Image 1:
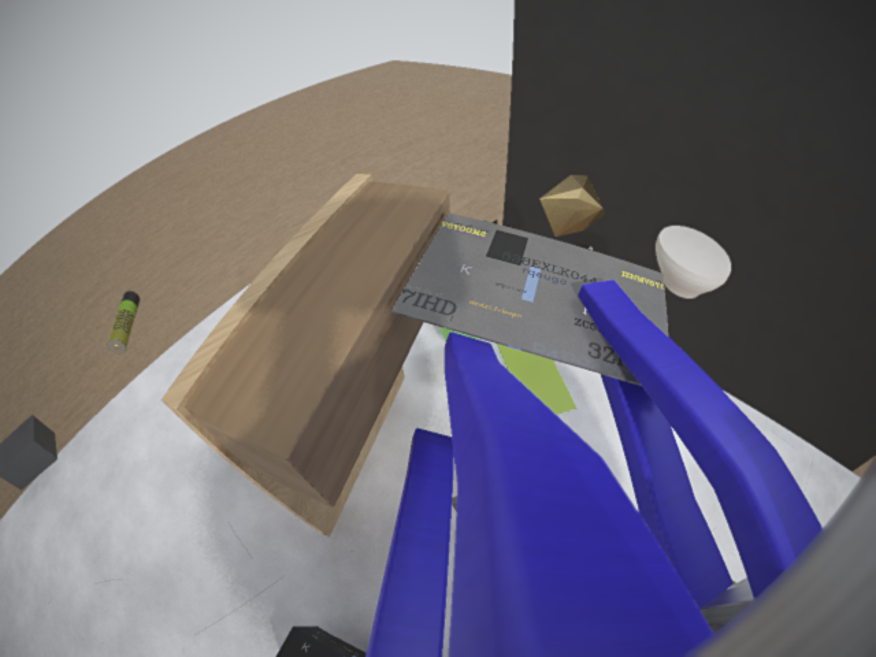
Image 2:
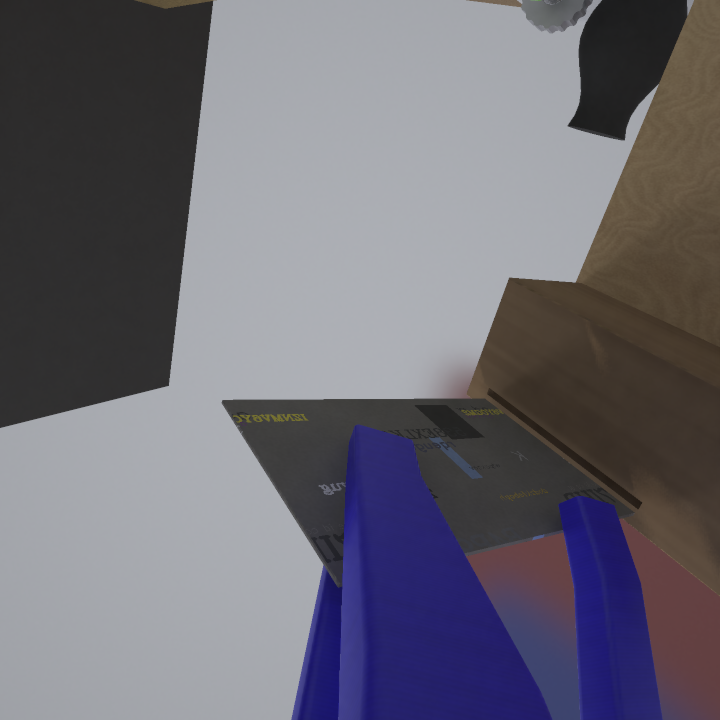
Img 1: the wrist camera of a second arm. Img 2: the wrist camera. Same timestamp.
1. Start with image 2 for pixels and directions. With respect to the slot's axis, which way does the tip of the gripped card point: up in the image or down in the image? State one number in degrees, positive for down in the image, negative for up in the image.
3.2
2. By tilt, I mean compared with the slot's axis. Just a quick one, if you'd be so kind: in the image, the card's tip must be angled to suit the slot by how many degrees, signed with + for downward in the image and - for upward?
-3.2°
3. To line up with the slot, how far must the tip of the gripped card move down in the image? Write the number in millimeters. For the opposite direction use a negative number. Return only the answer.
-2.1
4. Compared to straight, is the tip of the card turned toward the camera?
No
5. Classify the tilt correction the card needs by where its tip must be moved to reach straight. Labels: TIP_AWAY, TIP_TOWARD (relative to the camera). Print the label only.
TIP_TOWARD
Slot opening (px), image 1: (418, 255)
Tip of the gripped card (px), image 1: (423, 255)
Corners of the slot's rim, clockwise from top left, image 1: (443, 211), (443, 216), (385, 313), (384, 308)
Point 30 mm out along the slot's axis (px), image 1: (503, 272)
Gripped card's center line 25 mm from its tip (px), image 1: (495, 274)
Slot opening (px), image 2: (554, 441)
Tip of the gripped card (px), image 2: (550, 449)
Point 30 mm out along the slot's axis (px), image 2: (478, 454)
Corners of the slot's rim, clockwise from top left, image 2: (489, 387), (641, 502), (637, 509), (487, 394)
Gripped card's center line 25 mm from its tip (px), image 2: (489, 455)
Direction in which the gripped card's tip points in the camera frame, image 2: [0.81, 0.04, 0.59]
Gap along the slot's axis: 2.6 mm
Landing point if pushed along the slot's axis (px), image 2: (555, 448)
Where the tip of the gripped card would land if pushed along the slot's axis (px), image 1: (416, 254)
